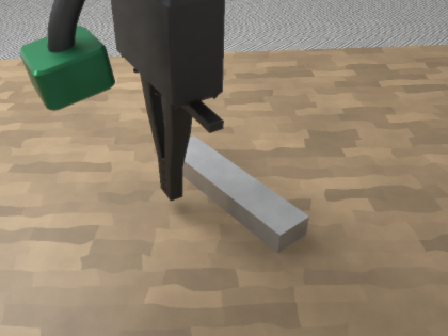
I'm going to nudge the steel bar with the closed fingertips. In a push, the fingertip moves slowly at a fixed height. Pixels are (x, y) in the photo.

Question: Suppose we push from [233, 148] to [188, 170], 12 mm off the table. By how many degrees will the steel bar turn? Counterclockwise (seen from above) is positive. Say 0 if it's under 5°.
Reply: 29
